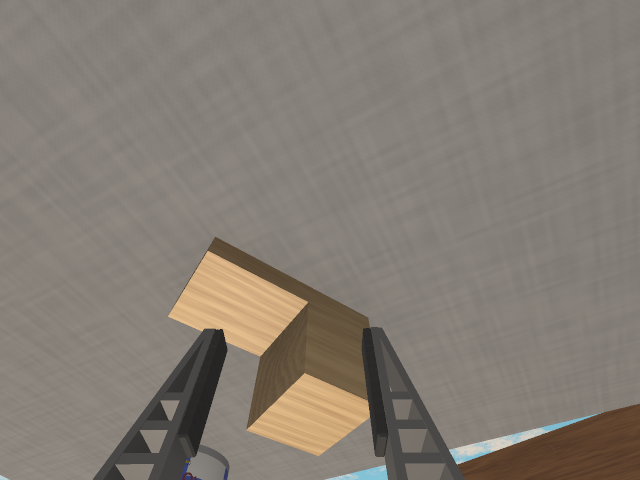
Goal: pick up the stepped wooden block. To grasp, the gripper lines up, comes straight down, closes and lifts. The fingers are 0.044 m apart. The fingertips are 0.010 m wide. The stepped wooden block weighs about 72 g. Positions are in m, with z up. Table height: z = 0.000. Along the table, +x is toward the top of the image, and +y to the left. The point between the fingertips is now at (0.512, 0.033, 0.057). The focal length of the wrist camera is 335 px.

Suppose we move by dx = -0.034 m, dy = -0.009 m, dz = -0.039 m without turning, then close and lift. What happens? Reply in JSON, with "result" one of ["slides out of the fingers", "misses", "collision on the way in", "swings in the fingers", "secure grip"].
{"result": "slides out of the fingers"}

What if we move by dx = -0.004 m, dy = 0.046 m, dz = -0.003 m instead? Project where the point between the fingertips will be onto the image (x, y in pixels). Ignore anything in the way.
(157, 340)

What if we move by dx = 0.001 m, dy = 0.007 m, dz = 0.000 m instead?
(271, 335)

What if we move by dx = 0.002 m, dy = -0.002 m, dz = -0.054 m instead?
(306, 245)

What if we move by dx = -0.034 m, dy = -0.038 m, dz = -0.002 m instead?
(398, 396)
